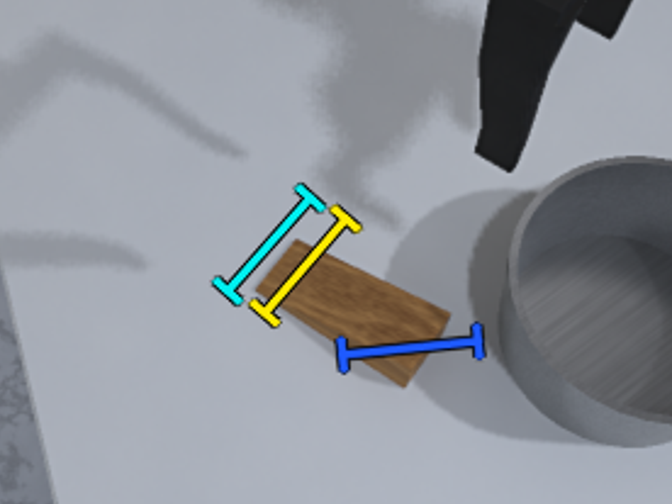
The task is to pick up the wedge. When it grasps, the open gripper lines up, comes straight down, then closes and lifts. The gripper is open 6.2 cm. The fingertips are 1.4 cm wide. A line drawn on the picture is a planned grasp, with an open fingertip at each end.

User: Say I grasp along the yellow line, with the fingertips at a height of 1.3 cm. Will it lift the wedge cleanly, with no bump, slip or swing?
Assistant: No.
